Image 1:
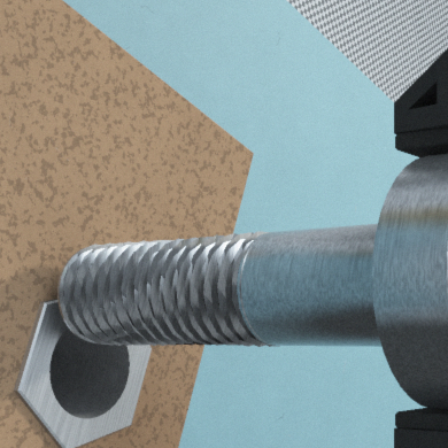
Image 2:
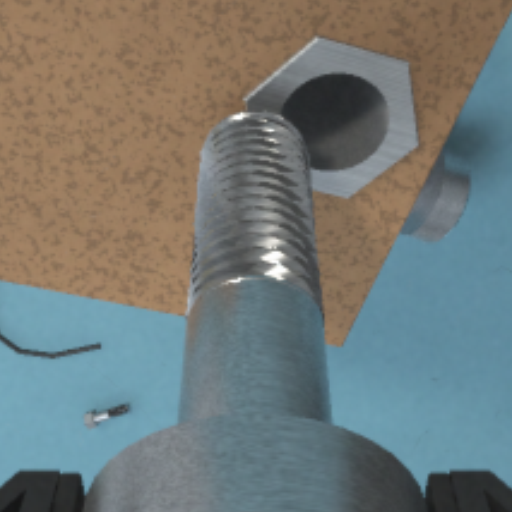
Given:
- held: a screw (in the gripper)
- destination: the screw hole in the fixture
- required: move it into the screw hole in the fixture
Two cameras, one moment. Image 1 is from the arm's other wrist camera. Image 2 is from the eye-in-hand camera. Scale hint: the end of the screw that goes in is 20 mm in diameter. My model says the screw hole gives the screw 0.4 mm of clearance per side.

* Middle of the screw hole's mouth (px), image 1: [91, 368]
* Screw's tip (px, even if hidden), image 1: [95, 295]
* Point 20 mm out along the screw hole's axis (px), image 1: [163, 375]
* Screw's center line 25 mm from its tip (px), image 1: [188, 291]
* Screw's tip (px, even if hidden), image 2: [254, 154]
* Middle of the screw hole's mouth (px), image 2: [333, 124]
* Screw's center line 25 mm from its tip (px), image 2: [254, 238]
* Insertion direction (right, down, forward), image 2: [-0.06, -0.58, 0.82]
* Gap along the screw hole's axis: 4.4 mm
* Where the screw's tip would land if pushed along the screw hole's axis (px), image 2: [253, 142]
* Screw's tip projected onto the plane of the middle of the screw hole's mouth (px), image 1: [80, 294]
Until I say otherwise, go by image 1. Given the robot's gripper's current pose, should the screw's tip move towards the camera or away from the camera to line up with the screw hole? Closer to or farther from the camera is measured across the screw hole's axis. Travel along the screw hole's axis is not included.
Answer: Away
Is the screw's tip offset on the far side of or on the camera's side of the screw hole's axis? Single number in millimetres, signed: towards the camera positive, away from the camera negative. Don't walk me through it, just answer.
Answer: 4.5
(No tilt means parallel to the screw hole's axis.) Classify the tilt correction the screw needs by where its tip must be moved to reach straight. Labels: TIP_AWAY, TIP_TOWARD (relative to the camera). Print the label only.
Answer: TIP_TOWARD
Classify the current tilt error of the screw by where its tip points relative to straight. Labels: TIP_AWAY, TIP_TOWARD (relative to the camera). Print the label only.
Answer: TIP_AWAY
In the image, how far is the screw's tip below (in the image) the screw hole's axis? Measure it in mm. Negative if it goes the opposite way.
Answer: -14.7
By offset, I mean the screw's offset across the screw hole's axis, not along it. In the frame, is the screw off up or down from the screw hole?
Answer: up
